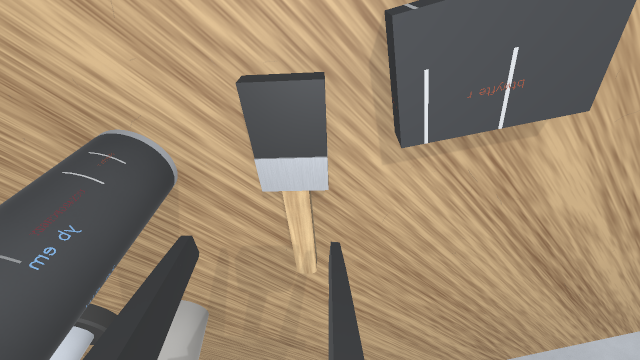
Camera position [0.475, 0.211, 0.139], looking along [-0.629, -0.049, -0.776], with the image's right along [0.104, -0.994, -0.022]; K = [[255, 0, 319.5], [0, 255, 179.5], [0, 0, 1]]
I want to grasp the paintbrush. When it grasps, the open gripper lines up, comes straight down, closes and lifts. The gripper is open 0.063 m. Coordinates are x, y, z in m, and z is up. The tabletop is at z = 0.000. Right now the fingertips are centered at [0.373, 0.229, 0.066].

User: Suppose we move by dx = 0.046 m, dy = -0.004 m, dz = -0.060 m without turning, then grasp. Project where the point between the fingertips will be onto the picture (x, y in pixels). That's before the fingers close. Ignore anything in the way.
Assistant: [288, 103]

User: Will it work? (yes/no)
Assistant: yes
